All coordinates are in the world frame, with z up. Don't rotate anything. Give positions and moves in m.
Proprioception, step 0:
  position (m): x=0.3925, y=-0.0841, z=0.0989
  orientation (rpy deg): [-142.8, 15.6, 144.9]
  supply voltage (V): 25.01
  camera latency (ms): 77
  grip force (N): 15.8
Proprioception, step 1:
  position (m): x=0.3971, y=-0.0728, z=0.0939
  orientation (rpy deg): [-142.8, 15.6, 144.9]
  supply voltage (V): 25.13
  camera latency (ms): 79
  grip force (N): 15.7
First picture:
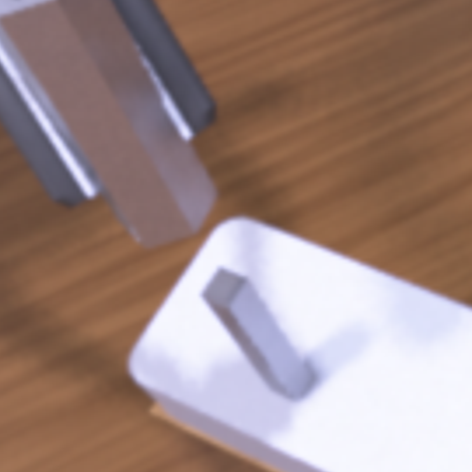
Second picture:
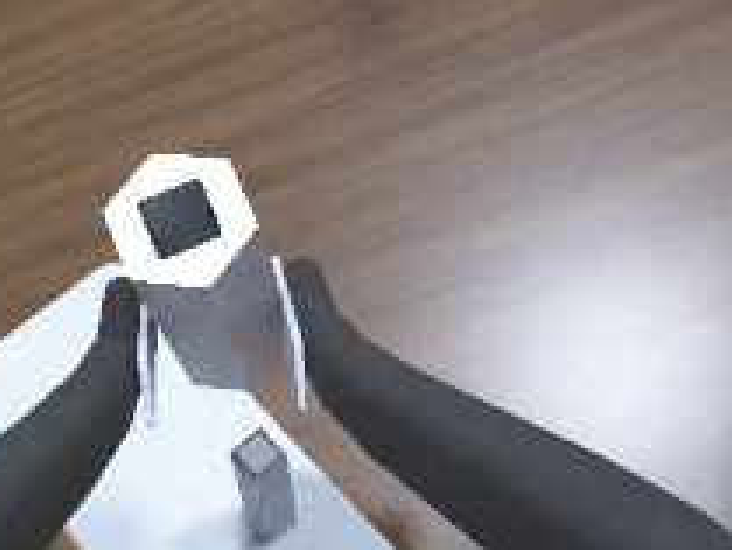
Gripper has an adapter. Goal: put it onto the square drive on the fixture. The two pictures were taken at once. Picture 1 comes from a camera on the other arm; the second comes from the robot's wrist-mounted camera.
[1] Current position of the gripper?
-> x=0.3971, y=-0.0728, z=0.0939
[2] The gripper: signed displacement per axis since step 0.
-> x=0.0046, y=0.0113, z=-0.0050
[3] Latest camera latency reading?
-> 79 ms
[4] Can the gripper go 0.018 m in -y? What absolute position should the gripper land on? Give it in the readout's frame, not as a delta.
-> x=0.3971, y=-0.0908, z=0.0939
